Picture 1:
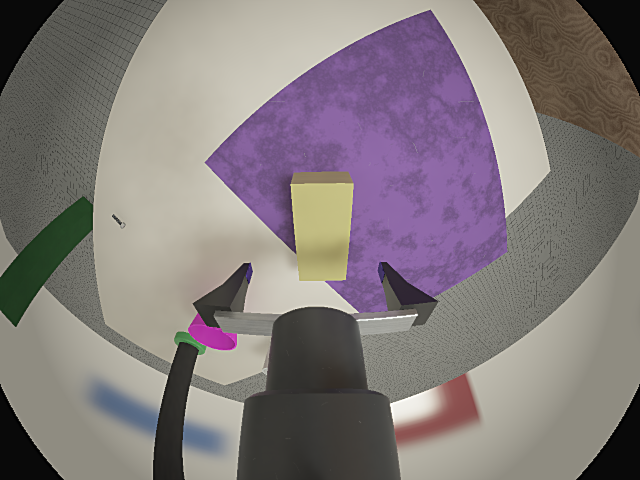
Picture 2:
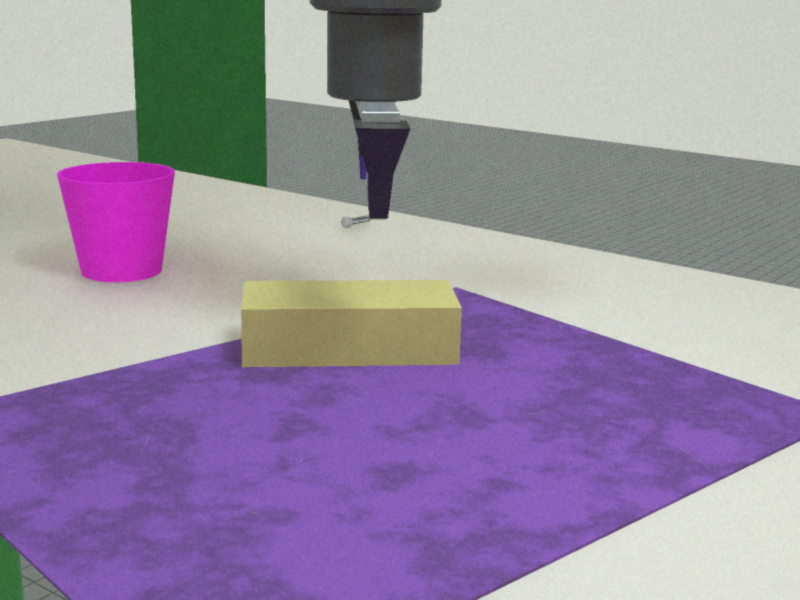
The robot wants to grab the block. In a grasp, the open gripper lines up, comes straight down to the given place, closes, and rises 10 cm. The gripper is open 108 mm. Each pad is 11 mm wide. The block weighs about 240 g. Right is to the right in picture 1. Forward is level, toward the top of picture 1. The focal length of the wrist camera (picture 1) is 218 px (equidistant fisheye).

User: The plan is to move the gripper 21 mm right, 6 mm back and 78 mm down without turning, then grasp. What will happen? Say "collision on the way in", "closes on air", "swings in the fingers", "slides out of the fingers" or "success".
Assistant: success

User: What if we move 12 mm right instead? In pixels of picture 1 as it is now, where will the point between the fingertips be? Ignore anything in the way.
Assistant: (329, 267)

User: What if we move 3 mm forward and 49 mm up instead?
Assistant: (315, 313)
